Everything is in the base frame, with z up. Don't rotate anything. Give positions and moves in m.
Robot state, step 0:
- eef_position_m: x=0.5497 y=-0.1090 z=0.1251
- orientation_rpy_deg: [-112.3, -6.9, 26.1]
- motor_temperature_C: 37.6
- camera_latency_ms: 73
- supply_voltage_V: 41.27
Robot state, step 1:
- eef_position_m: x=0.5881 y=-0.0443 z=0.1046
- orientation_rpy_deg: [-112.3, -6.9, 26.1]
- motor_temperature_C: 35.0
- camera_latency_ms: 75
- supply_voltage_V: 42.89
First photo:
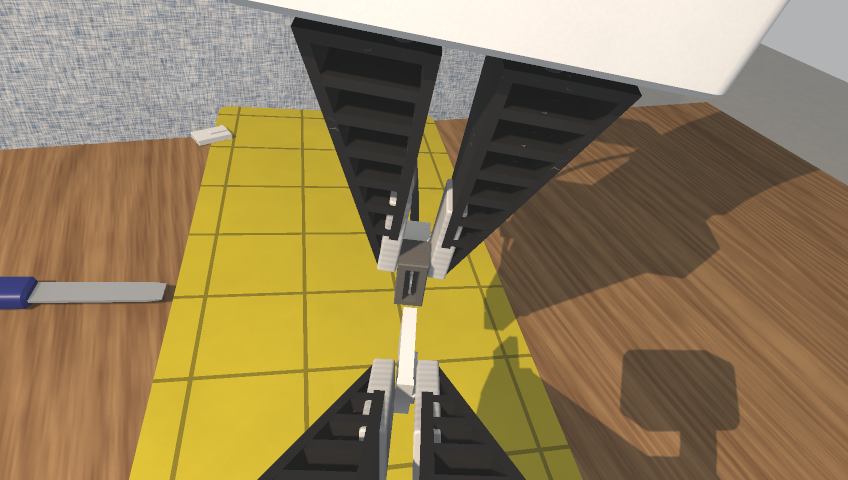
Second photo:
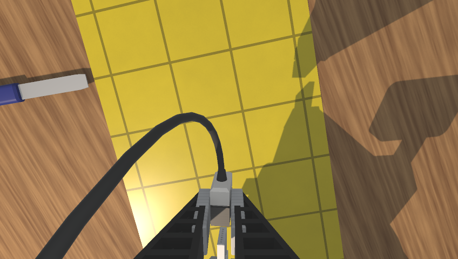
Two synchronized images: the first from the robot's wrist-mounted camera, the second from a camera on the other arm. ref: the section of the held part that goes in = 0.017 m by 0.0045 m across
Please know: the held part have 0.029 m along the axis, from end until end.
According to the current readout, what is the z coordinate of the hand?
0.1046
